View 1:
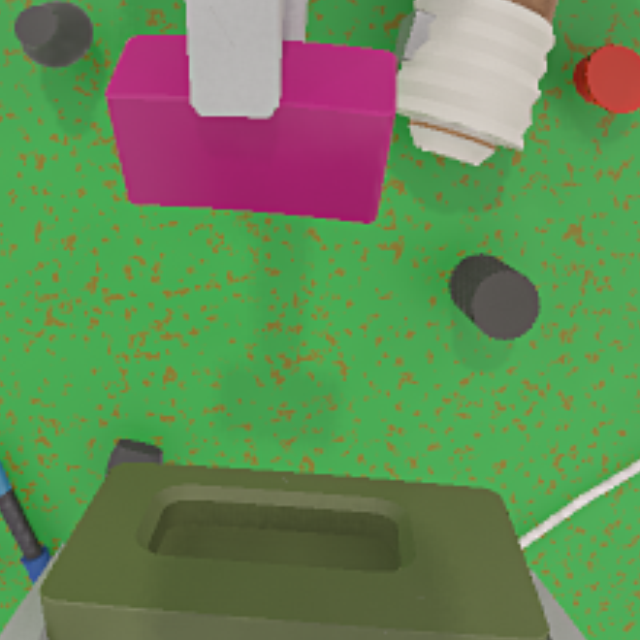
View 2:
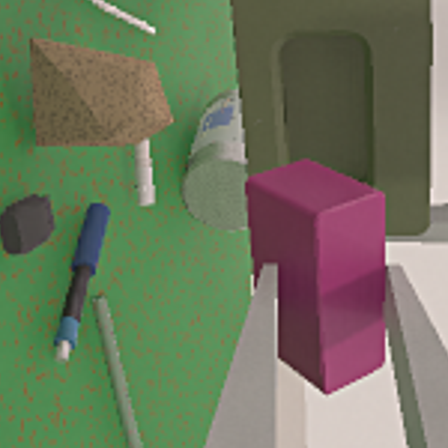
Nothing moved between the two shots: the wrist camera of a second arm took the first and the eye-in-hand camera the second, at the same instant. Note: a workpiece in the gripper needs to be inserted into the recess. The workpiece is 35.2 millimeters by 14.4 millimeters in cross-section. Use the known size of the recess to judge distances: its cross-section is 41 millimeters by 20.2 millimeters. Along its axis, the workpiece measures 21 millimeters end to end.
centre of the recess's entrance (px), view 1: (277, 524)
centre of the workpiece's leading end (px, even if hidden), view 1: (256, 178)
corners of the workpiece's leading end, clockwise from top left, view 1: (149, 142), (377, 160), (373, 224), (129, 204)
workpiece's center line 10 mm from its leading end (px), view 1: (255, 128)
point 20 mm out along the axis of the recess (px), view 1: (282, 411)
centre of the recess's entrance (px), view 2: (324, 119)
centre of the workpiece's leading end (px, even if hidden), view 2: (283, 255)
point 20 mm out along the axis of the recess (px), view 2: (319, 152)
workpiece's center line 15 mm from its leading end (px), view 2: (333, 285)
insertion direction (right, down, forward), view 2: [0.09, -0.53, 0.84]
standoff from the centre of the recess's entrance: 5.48 cm
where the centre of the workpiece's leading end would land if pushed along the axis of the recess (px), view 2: (306, 140)
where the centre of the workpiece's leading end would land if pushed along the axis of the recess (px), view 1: (248, 508)

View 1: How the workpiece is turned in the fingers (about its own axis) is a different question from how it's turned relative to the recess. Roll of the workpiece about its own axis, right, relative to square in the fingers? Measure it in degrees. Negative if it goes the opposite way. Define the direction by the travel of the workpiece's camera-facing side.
4.8

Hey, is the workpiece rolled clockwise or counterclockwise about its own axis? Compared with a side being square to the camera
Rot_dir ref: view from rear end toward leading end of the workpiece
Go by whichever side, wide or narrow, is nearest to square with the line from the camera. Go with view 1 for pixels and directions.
clockwise

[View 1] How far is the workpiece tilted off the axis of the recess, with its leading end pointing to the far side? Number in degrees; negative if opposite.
41.0

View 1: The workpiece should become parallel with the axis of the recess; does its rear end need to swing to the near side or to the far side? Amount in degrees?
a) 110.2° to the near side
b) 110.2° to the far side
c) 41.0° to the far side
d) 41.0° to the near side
c

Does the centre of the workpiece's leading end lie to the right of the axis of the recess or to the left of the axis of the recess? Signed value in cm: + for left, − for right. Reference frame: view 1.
0.50

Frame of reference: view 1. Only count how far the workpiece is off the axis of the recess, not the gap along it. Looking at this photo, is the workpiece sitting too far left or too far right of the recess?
It's sitting too far left.

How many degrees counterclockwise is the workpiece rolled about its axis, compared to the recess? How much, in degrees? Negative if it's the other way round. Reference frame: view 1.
-1.2

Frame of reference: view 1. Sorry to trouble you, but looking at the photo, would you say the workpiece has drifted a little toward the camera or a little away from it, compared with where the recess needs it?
away

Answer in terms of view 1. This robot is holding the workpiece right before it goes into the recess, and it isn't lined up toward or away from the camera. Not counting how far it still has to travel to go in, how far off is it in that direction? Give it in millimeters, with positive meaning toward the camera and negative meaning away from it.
-5.1 mm
